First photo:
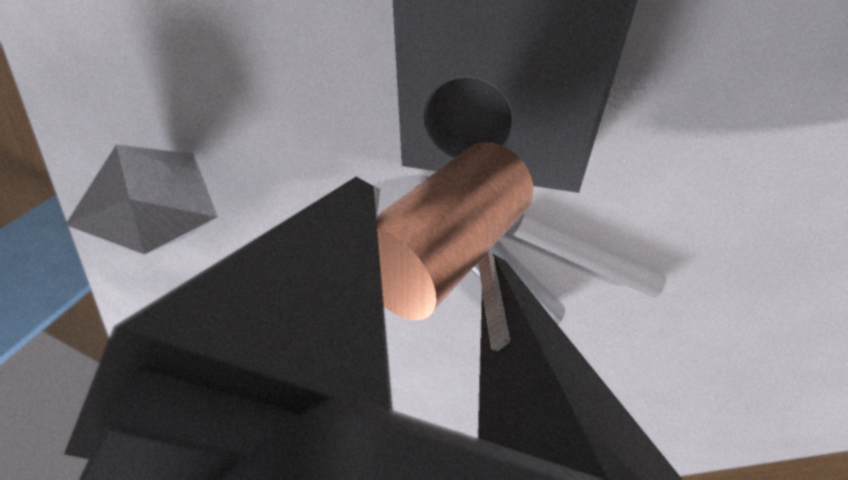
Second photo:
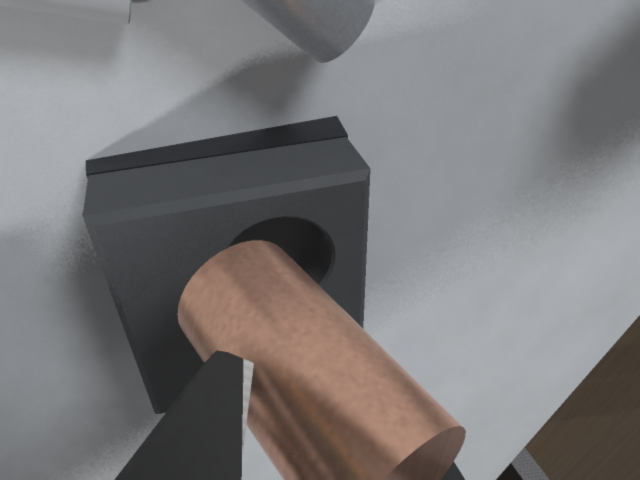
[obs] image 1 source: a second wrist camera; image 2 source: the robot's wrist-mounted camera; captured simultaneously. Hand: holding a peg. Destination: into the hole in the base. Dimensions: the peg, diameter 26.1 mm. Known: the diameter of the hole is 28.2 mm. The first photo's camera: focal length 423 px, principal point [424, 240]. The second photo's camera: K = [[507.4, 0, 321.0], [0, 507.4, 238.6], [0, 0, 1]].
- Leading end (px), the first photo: [493, 183]

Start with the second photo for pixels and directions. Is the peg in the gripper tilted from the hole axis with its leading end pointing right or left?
Left
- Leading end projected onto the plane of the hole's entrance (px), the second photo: [225, 244]
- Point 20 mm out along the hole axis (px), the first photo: [454, 154]
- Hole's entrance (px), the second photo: [279, 266]
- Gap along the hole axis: 17.6 mm
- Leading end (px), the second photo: [237, 293]
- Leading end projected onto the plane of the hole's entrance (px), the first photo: [501, 152]
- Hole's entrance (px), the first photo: [467, 121]
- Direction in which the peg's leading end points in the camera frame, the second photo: [-0.60, -0.53, 0.61]

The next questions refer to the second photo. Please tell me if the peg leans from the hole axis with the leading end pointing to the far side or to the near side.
Near side

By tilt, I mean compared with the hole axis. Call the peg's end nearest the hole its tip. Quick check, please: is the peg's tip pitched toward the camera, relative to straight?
Yes
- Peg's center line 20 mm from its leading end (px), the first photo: [458, 214]

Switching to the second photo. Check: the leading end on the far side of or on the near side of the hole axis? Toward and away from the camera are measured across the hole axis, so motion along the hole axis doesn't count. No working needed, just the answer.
Near side

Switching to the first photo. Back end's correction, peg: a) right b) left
a

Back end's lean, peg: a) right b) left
b
